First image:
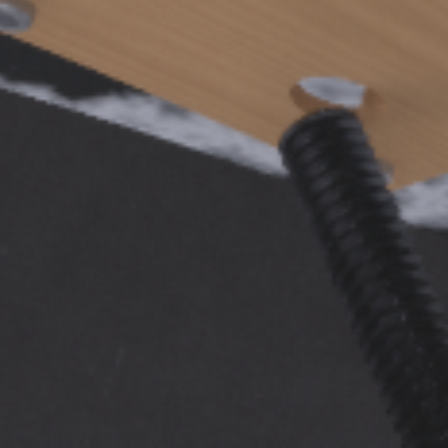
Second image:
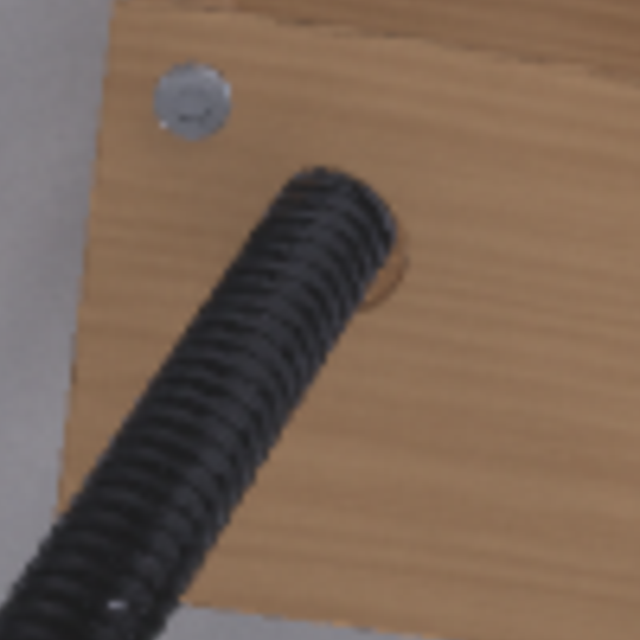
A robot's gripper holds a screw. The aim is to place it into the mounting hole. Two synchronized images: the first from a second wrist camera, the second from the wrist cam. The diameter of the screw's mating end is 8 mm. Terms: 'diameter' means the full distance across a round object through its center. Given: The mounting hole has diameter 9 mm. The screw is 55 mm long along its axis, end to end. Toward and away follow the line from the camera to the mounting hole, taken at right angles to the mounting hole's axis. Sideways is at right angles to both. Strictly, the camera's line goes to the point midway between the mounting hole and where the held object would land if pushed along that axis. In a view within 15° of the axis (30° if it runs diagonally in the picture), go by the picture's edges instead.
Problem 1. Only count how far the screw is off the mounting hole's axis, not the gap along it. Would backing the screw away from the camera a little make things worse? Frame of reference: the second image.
No

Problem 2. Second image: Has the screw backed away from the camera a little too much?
No

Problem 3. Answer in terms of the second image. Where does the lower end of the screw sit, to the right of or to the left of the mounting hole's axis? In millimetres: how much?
0.5 mm right

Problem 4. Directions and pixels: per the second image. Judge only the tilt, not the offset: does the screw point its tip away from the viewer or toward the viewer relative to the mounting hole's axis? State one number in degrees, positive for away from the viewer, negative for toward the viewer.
-20
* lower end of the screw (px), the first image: (317, 132)
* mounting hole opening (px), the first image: (339, 101)
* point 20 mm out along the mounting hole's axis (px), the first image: (287, 310)
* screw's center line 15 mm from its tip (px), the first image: (375, 267)
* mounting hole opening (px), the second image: (336, 252)
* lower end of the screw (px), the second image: (339, 215)
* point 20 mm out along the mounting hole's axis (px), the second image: (350, 368)
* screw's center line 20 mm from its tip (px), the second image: (201, 431)
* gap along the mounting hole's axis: 2.1 mm
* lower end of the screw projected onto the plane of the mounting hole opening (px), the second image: (338, 205)
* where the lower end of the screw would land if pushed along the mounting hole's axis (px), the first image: (322, 112)

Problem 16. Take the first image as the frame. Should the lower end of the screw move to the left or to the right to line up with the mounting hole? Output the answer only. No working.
right

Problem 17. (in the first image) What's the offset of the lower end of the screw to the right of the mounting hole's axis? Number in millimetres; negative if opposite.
-1.2
